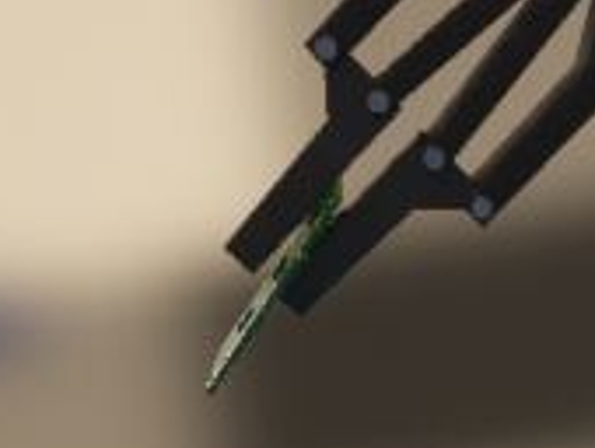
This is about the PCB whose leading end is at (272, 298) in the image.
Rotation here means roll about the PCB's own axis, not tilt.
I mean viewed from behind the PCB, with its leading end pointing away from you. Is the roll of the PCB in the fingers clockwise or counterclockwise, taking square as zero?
Clockwise
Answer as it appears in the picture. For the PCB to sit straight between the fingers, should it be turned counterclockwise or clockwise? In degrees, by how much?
Clockwise, 9 deg
